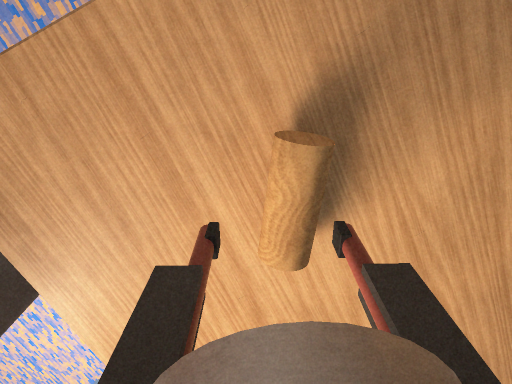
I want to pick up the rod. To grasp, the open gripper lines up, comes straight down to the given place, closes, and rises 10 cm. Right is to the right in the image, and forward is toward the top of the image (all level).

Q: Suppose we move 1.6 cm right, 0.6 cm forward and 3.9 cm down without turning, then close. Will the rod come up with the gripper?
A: Yes.

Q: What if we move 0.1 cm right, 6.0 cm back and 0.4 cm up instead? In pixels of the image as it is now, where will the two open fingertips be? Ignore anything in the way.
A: (224, 321) and (325, 320)

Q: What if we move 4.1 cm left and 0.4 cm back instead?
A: (145, 238) and (257, 237)

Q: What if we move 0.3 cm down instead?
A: (220, 230) and (331, 229)
